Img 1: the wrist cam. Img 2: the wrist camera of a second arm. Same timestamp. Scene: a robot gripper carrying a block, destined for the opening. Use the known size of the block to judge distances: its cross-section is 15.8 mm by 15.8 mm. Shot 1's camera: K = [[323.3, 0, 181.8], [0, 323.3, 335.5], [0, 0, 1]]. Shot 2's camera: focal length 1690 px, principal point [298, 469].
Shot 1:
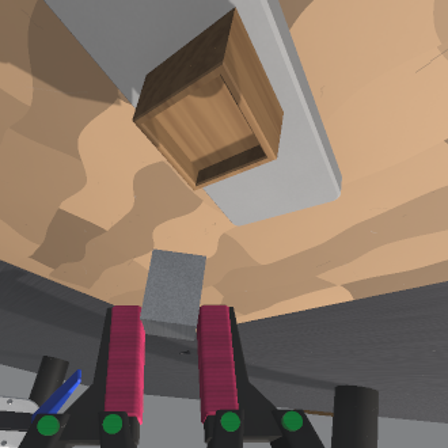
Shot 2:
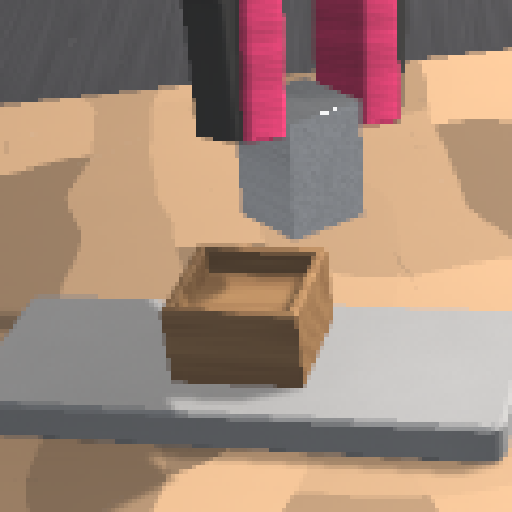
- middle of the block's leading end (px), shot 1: [179, 265]
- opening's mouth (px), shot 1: [205, 141]
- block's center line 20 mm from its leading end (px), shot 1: [169, 325]
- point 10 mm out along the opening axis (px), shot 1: [198, 172]
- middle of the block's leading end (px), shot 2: [302, 213]
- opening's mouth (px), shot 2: [245, 278]
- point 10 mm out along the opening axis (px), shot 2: [239, 233]
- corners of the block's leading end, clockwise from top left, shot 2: [241, 213], [309, 188], [363, 214], [294, 241]
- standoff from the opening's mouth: 23 mm
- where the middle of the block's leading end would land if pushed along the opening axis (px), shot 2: [313, 325]
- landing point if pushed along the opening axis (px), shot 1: [193, 203]
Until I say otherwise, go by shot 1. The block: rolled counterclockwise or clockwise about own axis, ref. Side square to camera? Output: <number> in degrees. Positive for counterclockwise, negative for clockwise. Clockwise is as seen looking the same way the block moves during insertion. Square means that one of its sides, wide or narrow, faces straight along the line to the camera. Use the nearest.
4
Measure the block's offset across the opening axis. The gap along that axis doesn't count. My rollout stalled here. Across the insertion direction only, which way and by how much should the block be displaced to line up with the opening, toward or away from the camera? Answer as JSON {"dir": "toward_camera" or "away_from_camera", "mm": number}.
{"dir": "toward_camera", "mm": 25}
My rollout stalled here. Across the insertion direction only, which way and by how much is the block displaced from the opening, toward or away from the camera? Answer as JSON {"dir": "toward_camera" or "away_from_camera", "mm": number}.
{"dir": "away_from_camera", "mm": 25}
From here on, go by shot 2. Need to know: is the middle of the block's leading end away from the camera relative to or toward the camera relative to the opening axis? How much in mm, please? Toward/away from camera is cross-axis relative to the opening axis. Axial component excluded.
toward, 22 mm
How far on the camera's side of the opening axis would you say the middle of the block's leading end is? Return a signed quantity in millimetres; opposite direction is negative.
22
